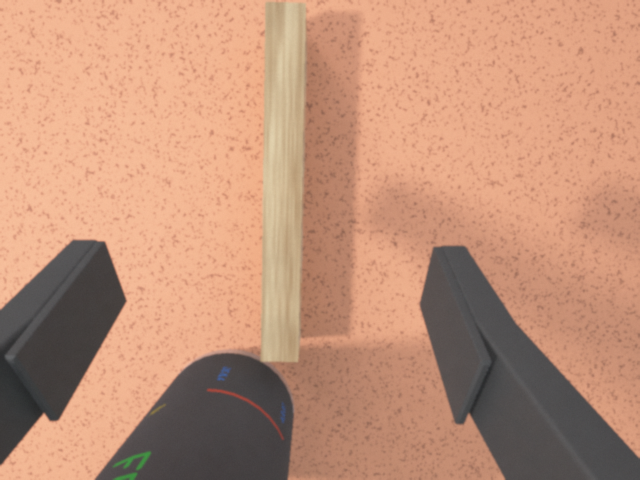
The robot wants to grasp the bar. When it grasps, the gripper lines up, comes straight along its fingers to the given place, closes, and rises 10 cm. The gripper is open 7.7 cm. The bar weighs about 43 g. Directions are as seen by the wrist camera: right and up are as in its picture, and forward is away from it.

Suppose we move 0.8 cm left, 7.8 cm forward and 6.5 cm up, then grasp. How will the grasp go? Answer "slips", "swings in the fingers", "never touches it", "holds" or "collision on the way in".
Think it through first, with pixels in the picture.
Open fingertips: [190, 114] and [360, 118]
Their height above the table: 1.2 cm
Way in: clear.
The fingers overlap it by 2.6 cm from their tips.
Width at the pads: 1.6 cm
Once gripped, the pads press on it head-on.
Weight: about 43 g
Center of mass: [285, 190]
The pads can hold that.
Answer: holds
